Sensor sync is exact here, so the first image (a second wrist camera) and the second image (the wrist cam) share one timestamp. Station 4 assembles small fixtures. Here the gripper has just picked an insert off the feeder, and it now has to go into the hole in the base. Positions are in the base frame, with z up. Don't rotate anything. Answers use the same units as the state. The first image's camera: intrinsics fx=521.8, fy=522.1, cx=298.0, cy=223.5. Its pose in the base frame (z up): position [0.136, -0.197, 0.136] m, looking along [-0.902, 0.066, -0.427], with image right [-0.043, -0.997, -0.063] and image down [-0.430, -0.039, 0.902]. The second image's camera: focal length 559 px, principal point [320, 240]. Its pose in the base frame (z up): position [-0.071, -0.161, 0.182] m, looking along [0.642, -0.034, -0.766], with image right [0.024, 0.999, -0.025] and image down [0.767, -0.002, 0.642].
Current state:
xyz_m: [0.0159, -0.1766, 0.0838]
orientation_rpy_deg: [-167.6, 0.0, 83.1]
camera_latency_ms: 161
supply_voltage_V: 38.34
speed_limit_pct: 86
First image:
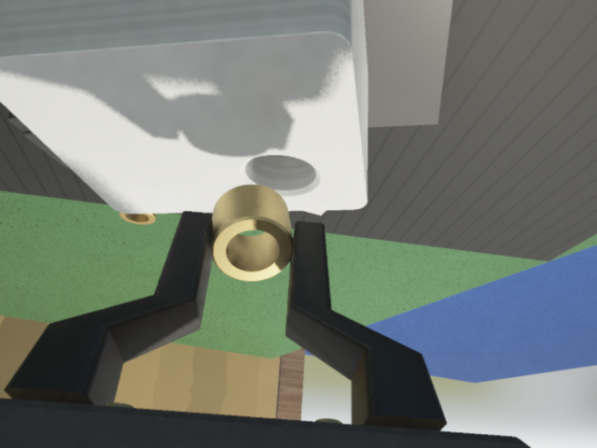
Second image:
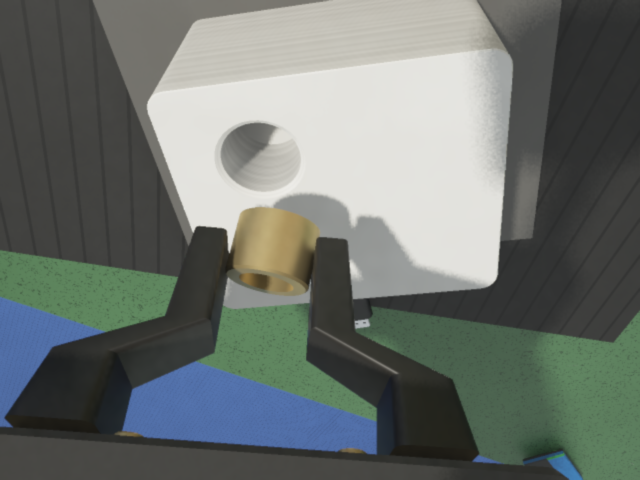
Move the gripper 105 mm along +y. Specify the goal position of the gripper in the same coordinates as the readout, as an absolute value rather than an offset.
[0.0159, -0.0716, 0.0838]
